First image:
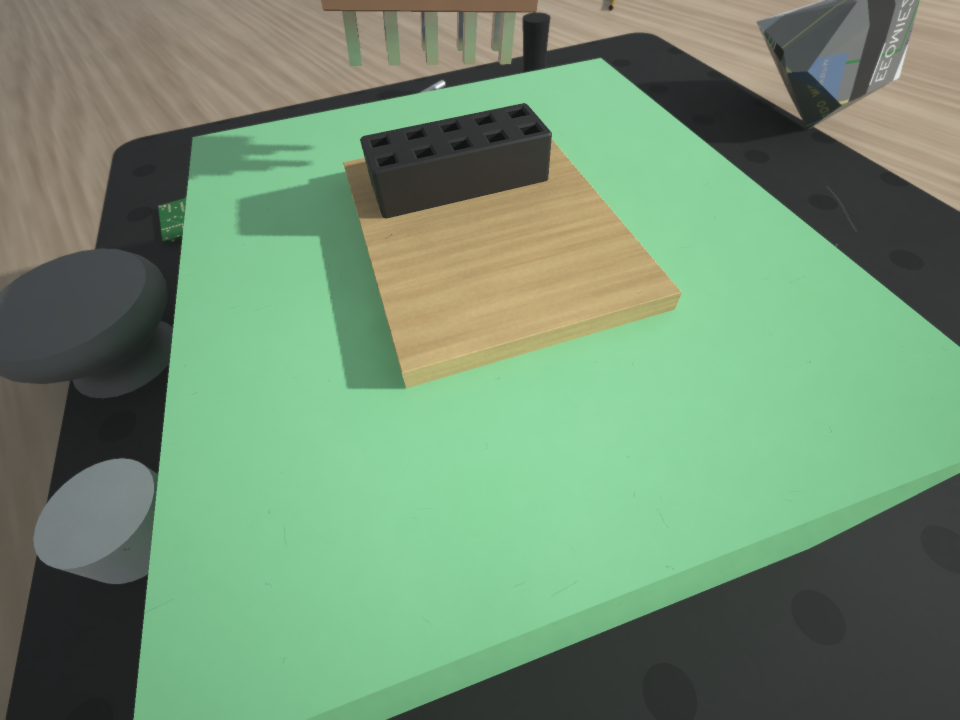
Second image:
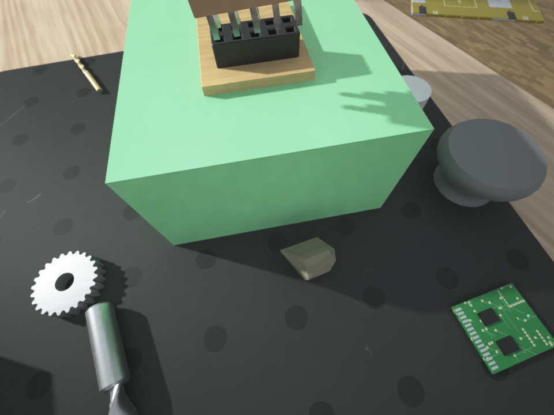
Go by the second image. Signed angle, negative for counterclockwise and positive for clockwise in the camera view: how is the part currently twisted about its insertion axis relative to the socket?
7°

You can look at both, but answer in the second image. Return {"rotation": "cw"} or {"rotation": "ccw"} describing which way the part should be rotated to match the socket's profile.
{"rotation": "ccw"}

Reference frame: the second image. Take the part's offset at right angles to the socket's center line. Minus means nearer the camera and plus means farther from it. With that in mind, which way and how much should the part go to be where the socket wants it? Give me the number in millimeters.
+16.0 mm

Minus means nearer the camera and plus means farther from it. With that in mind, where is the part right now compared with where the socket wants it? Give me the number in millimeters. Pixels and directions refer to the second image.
-16.0 mm

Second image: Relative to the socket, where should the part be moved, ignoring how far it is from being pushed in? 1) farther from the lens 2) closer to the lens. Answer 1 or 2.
1

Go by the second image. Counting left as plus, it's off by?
-1.6 mm

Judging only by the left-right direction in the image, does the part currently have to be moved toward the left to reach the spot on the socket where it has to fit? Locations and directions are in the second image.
Yes

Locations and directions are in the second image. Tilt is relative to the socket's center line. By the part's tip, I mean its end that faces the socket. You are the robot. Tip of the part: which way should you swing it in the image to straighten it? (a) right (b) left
b

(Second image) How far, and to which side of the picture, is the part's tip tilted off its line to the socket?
6° to the right

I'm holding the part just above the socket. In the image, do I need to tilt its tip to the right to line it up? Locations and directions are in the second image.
No
